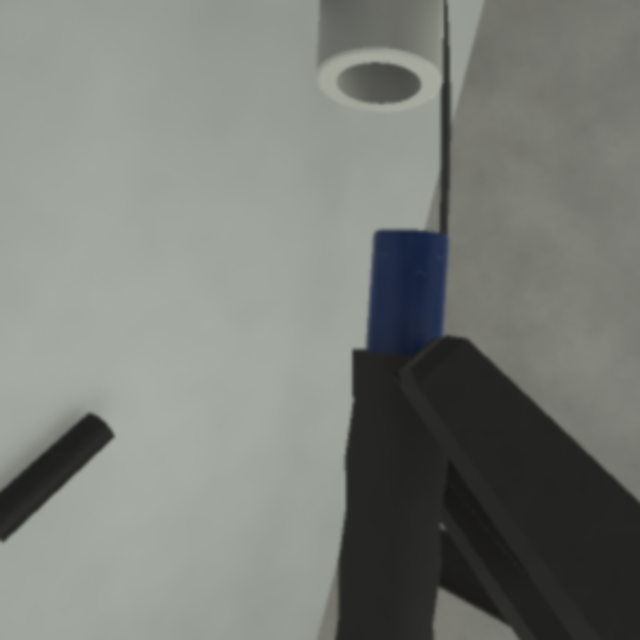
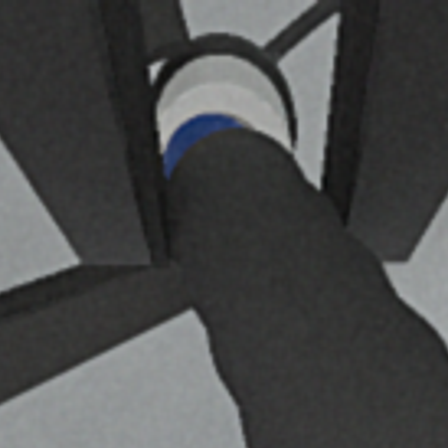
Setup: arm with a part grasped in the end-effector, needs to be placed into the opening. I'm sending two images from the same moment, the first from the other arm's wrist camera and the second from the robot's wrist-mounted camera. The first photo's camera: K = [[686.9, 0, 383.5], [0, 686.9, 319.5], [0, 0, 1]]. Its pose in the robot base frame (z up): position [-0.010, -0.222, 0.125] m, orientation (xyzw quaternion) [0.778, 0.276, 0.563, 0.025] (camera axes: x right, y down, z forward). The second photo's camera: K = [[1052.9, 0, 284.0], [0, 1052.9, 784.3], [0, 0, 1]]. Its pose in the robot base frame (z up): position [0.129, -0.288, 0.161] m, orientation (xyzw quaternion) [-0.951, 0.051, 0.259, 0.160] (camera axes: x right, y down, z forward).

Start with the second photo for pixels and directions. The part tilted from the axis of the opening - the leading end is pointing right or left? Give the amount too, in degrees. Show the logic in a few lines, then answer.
Leading end at (211, 170)
50 mm back along its center line: (304, 331)
If it were straight, that would be at (206, 340)
The difference has a component of 97.8 px right
At about 12.52 px/mm, that's 97.8 / 12.52 = 7.8 mm
Its rear end leans asin(7.8 / 50) = 9° that way, so its leading end points left
Final answer: Left, 9°
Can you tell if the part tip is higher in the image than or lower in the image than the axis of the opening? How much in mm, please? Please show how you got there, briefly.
Leading end at (211, 170), opening at (221, 169)
Gap along the axis ≈ 23.4 mm
Pushed straight in, it lands at (212, 120)
Its miss has a component of 48.4 px up in the image
Scale that way ≈ 8.67 px/mm
Offset = 48.4 / 8.67 = 5.6 mm
Final answer: Higher, 5.6 mm
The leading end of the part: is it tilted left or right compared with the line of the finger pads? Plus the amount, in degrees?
Left, 10°
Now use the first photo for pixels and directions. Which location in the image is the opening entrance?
(378, 84)
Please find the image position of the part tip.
(411, 234)
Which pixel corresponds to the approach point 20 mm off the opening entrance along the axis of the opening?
(374, 209)
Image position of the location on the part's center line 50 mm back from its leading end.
(389, 567)
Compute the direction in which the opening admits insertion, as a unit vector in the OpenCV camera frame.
[0.03, -0.99, 0.15]
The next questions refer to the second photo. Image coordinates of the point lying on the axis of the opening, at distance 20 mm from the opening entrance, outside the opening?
(221, 214)
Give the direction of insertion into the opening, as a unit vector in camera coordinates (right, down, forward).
[-0.04, -0.69, 0.72]
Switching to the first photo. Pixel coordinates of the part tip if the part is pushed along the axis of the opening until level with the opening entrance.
(415, 87)
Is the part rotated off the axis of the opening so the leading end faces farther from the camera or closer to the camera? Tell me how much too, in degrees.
Closer, 9°
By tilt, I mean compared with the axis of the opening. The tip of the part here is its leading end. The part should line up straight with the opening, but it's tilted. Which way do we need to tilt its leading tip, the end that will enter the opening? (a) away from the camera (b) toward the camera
a
